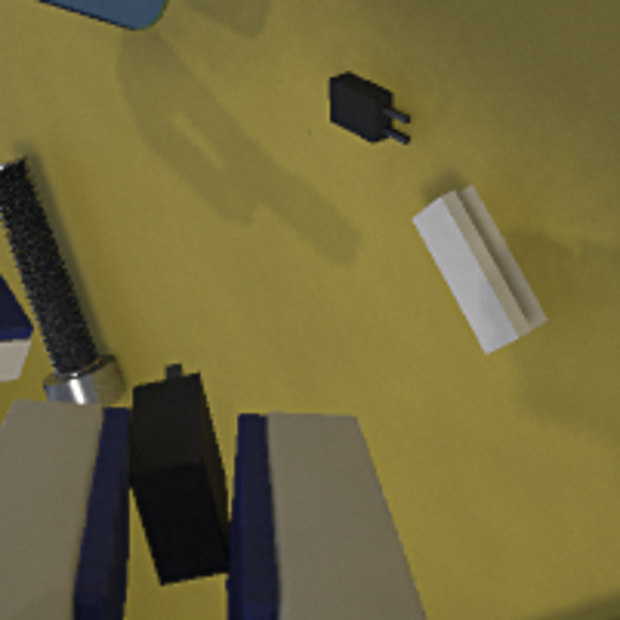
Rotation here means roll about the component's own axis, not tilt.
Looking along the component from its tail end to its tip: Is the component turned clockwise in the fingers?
no
